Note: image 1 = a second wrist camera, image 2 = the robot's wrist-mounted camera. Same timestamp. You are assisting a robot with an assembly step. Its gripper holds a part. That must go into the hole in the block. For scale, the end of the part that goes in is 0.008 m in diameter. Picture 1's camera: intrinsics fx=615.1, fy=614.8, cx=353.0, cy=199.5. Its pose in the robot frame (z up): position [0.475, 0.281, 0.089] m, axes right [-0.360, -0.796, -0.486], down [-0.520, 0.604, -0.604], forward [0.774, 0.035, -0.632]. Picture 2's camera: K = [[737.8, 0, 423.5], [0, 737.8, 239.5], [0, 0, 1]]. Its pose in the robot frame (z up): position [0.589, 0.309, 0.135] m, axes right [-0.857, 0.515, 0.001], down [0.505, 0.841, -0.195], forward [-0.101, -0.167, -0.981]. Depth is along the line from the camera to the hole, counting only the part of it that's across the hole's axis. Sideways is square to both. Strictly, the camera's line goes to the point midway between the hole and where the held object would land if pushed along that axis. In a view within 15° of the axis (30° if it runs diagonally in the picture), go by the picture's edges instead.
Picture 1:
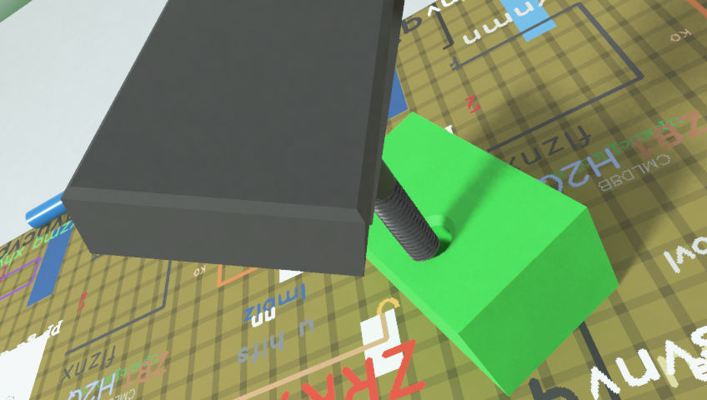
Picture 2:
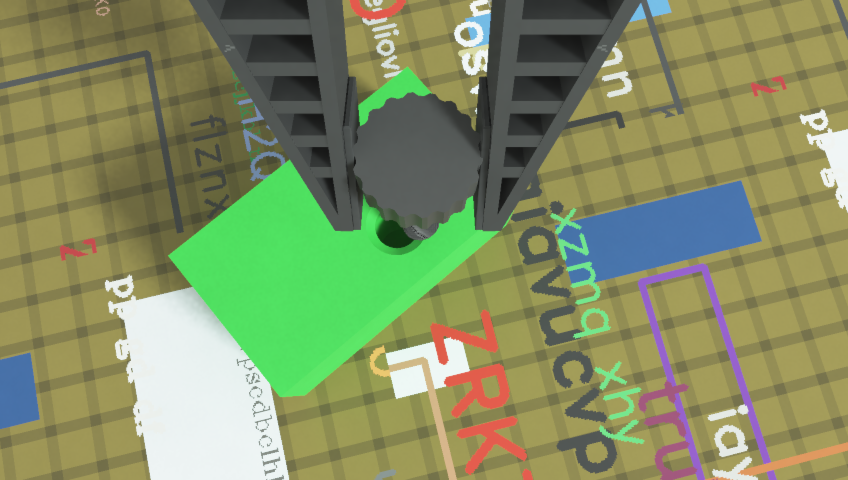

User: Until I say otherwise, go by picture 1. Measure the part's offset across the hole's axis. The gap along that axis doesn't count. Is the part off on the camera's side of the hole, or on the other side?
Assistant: the camera's side
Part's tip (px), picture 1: x=424, y=248
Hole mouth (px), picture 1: x=429, y=237
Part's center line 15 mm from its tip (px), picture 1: x=395, y=208
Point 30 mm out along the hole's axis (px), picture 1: x=370, y=154
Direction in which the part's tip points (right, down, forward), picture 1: [0.49, 0.61, 0.63]
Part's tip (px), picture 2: x=420, y=222
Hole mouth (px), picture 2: x=396, y=224
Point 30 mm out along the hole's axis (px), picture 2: x=390, y=186
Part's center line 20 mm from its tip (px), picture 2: x=419, y=198
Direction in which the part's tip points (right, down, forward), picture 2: [0.00, 0.19, 0.98]
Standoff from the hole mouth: 2.7 mm
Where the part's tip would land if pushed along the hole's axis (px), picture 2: x=420, y=224
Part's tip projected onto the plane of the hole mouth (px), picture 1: x=429, y=254
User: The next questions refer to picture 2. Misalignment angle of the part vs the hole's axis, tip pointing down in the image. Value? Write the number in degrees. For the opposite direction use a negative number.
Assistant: 0
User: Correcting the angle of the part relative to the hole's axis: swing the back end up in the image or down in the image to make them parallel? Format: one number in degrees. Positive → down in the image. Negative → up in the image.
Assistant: 0
